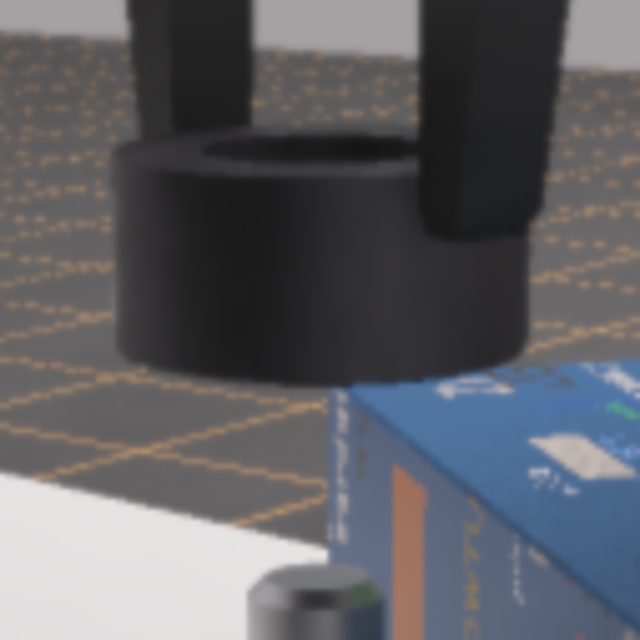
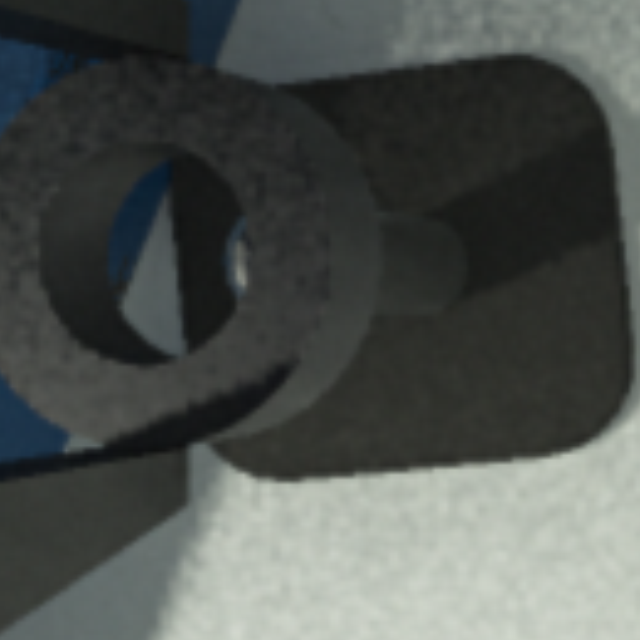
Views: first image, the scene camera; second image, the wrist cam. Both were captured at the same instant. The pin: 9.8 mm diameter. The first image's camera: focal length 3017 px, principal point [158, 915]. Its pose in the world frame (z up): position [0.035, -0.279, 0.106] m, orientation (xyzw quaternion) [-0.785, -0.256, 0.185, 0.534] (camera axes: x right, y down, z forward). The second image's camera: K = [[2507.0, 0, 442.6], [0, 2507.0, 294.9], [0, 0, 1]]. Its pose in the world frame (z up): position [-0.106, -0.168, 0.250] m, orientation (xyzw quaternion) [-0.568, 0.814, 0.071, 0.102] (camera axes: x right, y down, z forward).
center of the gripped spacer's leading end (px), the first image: [320, 347]
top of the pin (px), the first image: [316, 576]
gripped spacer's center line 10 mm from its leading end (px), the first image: [321, 198]
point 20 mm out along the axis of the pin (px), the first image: [316, 290]
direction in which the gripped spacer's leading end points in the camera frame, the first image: [0.01, 0.93, 0.36]
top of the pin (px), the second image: [276, 259]
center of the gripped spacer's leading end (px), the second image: [206, 256]
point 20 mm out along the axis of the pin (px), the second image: [193, 255]
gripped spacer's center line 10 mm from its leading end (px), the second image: [159, 253]
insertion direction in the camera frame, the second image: [0.25, 0.00, 0.97]
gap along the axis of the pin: 16.1 mm
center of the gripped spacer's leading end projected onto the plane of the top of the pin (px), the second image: [272, 259]
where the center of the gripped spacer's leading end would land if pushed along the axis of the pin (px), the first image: [320, 575]
